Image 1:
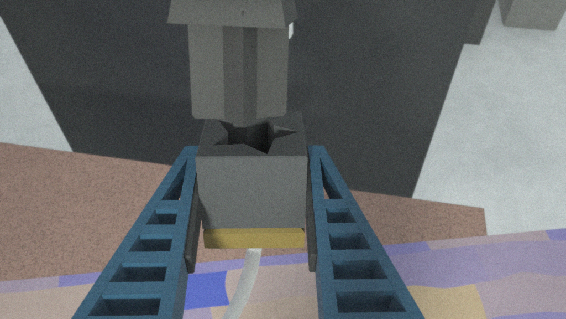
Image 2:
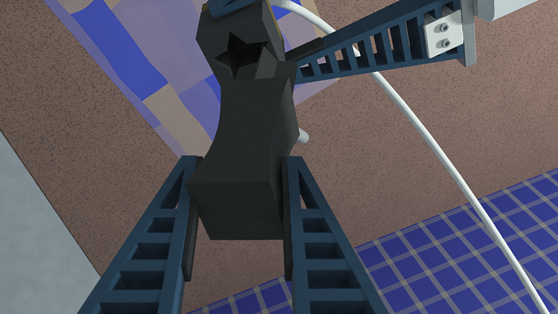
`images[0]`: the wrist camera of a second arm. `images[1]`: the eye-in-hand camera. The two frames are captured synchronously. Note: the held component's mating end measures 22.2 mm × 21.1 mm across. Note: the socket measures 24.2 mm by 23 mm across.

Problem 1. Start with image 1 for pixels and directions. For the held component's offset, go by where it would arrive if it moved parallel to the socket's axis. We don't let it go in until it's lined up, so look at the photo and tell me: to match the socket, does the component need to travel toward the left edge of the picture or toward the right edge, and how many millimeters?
Toward the right edge, 4 mm

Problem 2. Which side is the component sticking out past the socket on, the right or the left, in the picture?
left

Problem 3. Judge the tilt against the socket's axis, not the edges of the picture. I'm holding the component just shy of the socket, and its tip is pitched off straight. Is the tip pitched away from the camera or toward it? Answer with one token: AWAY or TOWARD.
TOWARD

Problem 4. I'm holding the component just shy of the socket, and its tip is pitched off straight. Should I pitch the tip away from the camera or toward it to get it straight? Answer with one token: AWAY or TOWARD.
AWAY

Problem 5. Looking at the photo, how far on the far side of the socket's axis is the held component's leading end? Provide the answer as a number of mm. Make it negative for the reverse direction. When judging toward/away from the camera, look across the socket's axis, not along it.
-10

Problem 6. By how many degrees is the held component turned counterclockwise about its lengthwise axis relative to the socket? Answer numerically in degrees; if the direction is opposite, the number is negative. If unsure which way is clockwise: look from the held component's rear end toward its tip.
-9

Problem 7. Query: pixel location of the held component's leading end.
(238, 112)

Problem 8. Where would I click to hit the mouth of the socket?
(253, 131)

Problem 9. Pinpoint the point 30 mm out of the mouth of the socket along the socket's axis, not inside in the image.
(250, 21)

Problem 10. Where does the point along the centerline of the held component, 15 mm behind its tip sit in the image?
(238, 50)

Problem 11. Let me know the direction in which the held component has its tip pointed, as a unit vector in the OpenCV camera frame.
[-0.03, 0.92, 0.38]

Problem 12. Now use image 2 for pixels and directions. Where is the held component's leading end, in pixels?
(270, 72)

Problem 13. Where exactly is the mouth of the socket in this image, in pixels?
(242, 59)

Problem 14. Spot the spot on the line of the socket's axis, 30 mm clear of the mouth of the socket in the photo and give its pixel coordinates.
(240, 106)

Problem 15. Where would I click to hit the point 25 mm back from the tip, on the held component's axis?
(260, 115)

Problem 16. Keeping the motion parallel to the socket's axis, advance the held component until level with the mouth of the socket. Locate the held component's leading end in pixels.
(269, 57)

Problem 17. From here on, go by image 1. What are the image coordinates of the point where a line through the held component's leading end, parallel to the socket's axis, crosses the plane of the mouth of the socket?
(240, 150)

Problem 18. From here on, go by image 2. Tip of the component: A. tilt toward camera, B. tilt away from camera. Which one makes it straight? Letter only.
B

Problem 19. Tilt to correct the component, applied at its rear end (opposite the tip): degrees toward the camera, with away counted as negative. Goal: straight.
2°
